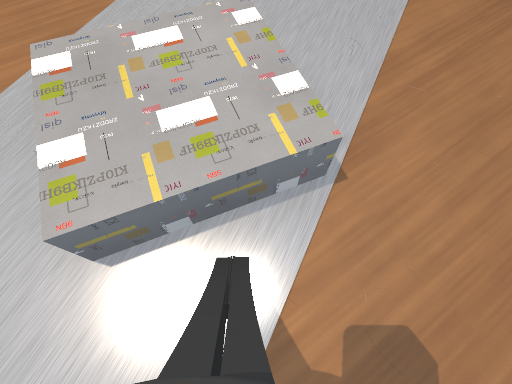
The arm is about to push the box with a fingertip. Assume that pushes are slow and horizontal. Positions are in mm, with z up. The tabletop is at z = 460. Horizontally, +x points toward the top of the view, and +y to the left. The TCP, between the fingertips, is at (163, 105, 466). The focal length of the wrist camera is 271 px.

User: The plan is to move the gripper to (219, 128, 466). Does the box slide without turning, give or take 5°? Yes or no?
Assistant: Yes

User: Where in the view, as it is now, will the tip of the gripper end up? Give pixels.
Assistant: (197, 164)

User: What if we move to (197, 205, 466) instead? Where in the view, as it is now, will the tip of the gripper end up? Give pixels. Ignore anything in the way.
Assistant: (52, 197)
